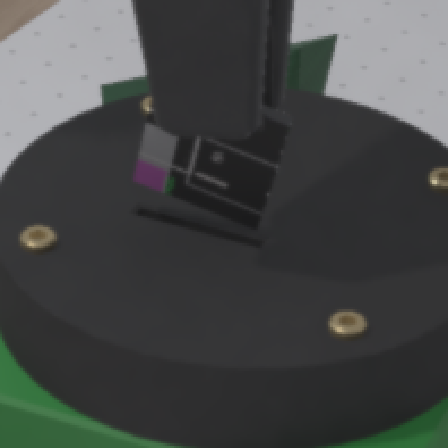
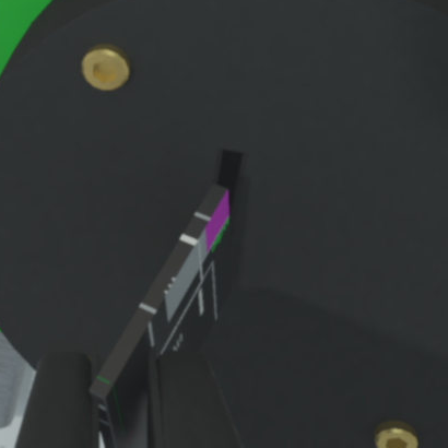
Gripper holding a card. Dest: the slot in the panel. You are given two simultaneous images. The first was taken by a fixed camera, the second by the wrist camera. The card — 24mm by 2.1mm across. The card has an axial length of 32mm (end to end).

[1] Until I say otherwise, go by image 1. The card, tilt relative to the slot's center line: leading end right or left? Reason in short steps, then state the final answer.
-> Leading end at (196, 201)
10 mm back along its center line: (205, 169)
If it were straight, that would be at (198, 152)
The difference has a component of 7.6 px right
At about 5.64 px/mm, that's 7.6 / 5.64 = 1.3 mm
Its back end leans asin(1.3 / 10) = 7° that way, so its leading end points left
Final answer: left
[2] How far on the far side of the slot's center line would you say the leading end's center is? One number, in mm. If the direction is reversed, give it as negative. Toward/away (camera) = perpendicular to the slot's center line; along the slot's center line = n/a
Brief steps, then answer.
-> Image 1: leading end at (196, 201), slot at (199, 225)
Image 2: leading end at (223, 238), slot at (220, 222)
Let g be the gap along the axis, d the offset away from image 1's camera, and s the offset to the right in image 1
s ≈ -0.6 mm
In image 1 it looks 4.1 mm out along the axis: 0.84 g + 0.54 d = 4.1
In image 2 it looks 0.7 mm across the axis (right is positive): 0.94 d + 0.35 s = 0.7
Solving: g = 4.3 mm, d = 1.0 mm
Final answer: 1.0
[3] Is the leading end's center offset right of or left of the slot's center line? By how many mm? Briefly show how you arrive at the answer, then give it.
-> Leading end at (196, 201), slot at (199, 225)
Gap along the axis ≈ 4.2 mm
Pushed straight in, it lands at (196, 221)
Its miss has a component of 3.1 px left
Scale that way ≈ 5.49 px/mm
Offset = 3.1 / 5.49 = 0.6 mm
Final answer: 0.6 mm left
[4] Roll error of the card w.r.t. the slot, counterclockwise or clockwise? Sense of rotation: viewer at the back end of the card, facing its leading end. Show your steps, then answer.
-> Across its leading end, its midline runs from (135, 176) to (258, 226)
Matched to the slot, that would run from (137, 171) to (255, 231)
So it's rolled about 6° counterclockwise
Final answer: counterclockwise
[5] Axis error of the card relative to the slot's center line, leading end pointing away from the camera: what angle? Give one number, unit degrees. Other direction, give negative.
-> 24
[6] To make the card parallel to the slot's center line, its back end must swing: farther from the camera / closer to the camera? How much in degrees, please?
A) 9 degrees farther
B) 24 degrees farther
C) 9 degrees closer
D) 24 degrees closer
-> B
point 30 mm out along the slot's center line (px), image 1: (204, 75)
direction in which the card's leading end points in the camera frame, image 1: [-0.16, 0.37, 0.92]
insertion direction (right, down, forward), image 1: [-0.03, 0.72, 0.69]
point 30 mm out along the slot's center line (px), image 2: (198, 392)
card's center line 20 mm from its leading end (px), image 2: (156, 358)
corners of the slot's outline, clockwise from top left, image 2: (222, 152), (243, 156), (218, 287), (199, 283)
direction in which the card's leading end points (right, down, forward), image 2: [0.51, -0.62, 0.60]
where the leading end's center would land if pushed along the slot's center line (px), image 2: (226, 218)
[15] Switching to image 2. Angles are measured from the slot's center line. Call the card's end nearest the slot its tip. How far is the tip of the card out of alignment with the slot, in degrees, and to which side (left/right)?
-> 19 degrees, right
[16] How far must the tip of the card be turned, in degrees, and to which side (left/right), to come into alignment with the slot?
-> 19 degrees, left
